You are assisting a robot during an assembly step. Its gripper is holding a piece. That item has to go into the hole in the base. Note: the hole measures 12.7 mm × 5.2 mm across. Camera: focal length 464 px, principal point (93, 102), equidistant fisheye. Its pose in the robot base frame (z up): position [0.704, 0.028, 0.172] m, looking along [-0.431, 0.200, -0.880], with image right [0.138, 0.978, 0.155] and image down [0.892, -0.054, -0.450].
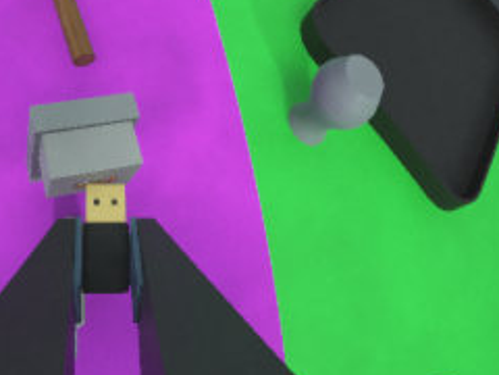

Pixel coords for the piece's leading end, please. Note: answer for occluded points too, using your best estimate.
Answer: (105, 185)
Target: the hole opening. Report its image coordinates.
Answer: (95, 182)
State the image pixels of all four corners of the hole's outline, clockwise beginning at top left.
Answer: (76, 183), (116, 176), (113, 181), (74, 188)
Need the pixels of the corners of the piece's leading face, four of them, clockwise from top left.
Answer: (85, 183), (125, 183), (124, 186), (86, 187)
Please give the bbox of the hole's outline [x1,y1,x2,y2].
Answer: [74, 176, 116, 188]
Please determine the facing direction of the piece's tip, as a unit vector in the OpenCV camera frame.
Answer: [0.00, -0.92, 0.39]
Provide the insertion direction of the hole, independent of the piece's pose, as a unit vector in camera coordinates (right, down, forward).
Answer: [-0.22, -0.88, 0.41]
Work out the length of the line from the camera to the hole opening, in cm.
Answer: 14.5 cm
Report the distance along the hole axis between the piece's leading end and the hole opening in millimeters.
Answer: 1.5 mm
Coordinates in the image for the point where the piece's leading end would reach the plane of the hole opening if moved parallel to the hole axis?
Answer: (104, 180)
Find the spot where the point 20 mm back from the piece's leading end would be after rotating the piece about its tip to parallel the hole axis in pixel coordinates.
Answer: (120, 247)
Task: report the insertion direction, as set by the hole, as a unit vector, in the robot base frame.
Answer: [-1.00, -0.09, 0.00]
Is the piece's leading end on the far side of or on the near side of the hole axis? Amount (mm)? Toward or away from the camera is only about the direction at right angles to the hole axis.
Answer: Hard to tell from this view: somewhere between 8.0 mm to the near side and 3.0 mm to the far side. A closer look or another angle would help.
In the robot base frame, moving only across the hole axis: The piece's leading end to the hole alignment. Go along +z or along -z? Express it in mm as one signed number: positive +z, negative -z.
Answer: -0.2
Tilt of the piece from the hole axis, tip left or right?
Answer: Right
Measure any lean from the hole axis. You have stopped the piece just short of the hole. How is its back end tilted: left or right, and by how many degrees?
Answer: Left, 13°
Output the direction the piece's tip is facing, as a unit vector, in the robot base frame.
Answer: [-0.99, 0.13, 0.08]
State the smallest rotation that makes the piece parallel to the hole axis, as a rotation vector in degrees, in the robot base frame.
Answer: [0, -4, 12]
